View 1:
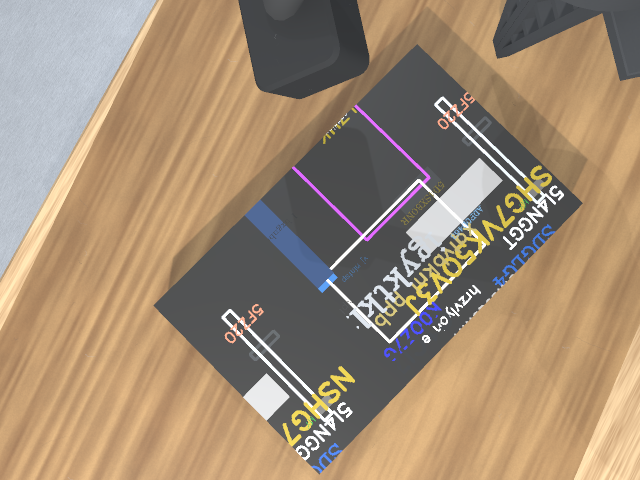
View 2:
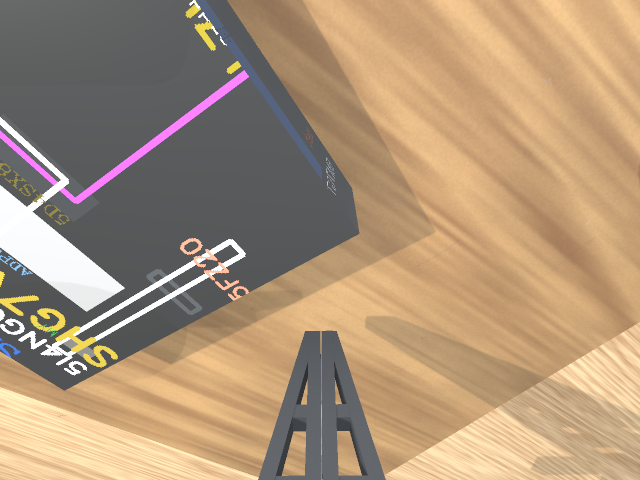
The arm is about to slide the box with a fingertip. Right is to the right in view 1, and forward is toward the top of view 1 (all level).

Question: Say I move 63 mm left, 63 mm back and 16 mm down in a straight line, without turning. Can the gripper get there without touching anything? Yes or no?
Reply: No
